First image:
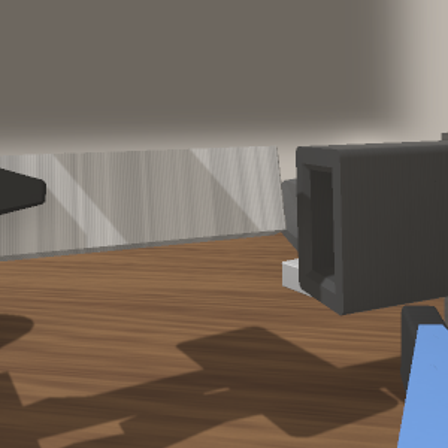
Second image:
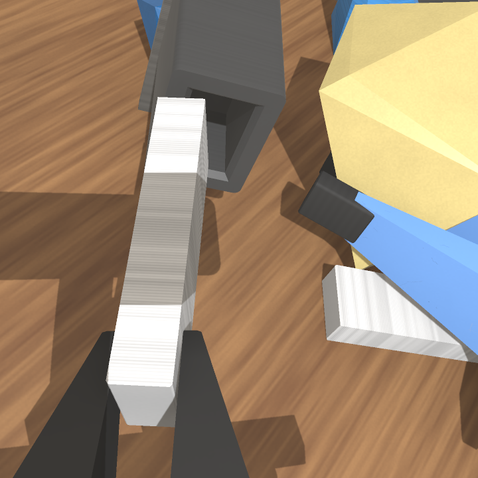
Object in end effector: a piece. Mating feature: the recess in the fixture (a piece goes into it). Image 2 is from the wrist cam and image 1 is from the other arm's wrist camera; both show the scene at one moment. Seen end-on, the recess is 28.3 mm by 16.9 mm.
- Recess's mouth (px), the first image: (317, 224)
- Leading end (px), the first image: (276, 190)
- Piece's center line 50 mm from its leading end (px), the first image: (76, 204)
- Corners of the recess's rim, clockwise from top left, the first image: (304, 169), (329, 173), (332, 285), (306, 270)
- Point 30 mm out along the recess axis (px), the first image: (204, 236)
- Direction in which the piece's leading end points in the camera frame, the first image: [0.93, -0.03, 0.38]
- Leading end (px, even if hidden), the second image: (184, 131)
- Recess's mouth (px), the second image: (210, 138)
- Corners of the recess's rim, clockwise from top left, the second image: (192, 93), (256, 109), (224, 177), (168, 165)
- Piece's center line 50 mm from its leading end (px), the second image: (160, 309)
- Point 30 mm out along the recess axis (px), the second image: (206, 228)
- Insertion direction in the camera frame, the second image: [0.00, -0.83, 0.56]
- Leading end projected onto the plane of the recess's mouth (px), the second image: (186, 108)
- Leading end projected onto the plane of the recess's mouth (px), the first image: (304, 188)
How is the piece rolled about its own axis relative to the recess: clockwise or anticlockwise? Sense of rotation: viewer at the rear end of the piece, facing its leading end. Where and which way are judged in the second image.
Anticlockwise
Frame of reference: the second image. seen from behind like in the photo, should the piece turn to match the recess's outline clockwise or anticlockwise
clockwise
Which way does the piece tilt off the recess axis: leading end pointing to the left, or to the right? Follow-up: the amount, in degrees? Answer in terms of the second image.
Right, 2°
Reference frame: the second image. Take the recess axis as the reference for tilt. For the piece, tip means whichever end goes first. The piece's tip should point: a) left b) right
a
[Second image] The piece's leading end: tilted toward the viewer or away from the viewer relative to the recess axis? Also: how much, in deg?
Away, 1°
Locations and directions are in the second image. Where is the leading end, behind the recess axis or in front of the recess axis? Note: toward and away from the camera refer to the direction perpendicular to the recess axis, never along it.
In front
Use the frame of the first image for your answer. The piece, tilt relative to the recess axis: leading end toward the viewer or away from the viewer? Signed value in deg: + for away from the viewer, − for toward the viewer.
-2
